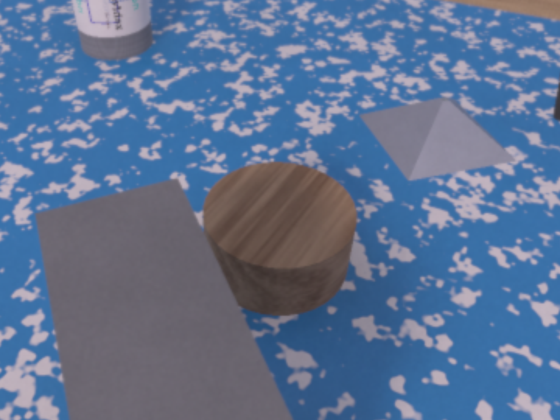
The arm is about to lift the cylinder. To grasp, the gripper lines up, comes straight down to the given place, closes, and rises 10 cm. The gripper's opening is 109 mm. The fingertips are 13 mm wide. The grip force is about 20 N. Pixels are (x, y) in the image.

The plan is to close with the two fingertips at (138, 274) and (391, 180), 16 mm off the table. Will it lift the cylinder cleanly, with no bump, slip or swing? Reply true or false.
true
